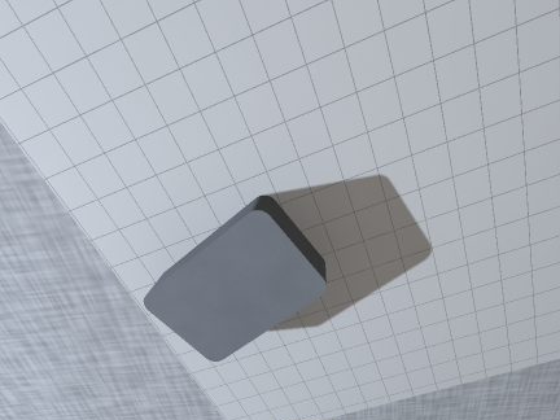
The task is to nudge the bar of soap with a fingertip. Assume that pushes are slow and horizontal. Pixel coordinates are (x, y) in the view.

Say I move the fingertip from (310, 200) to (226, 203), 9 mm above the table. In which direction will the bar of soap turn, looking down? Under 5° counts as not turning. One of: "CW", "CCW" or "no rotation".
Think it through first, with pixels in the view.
In the view, it goes mostly left.
The center of mass is at (238, 283).
The push's line passes above the center of mass.
Pushing left, above the center of mass, turns it counterclockwise.
Answer: CCW
